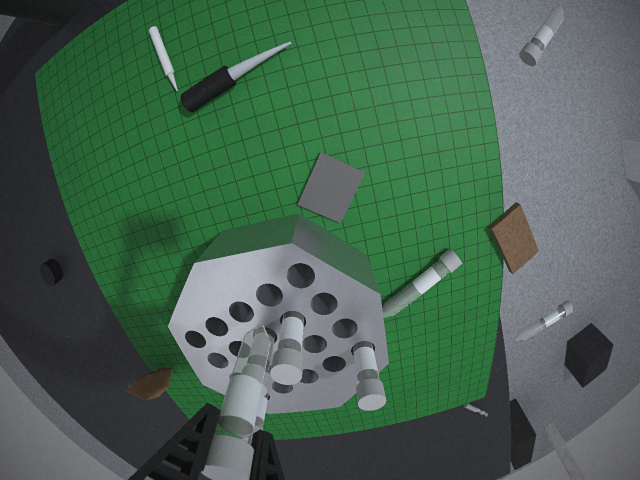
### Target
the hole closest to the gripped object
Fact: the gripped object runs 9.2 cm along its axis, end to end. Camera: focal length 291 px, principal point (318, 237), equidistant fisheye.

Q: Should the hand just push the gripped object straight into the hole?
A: Yes. It's lined up and straight, so slide it straight in.
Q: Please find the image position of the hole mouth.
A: (269, 295)
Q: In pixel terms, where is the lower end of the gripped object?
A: (260, 326)
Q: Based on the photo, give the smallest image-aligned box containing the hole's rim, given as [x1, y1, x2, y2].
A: [255, 283, 282, 306]
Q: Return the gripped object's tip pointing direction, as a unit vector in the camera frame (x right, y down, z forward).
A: [0.00, -0.35, 0.94]
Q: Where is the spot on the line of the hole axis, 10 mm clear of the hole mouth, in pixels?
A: (266, 303)
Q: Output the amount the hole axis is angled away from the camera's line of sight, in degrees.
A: 34°
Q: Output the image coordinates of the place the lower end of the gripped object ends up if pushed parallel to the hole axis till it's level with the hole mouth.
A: (269, 296)
